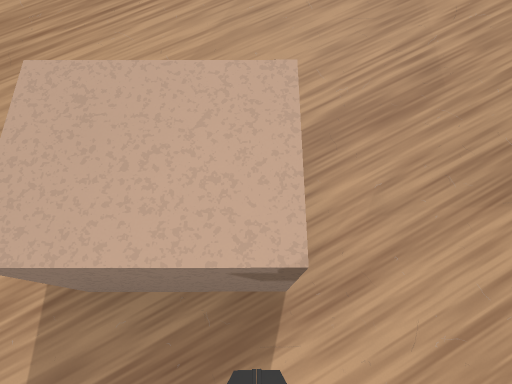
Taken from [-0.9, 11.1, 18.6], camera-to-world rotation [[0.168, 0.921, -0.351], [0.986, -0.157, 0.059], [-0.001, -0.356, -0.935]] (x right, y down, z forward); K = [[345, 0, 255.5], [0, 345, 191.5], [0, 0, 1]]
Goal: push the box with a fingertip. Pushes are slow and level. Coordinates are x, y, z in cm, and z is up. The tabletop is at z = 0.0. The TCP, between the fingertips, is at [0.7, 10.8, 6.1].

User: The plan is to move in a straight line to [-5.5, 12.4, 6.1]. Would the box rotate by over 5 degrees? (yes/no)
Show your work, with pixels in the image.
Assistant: The push goes from [256, 377] to [270, 191].
In the image, it goes mostly up.
The center of mass is at [176, 194]. Projected to the push's height, it's at [164, 176].
The push's line passes right of the center of mass.
Pushing up, right of the center of mass, turns it counterclockwise.
Answer: yes

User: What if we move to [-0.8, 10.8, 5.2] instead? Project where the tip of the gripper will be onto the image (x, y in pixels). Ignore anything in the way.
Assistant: [249, 328]
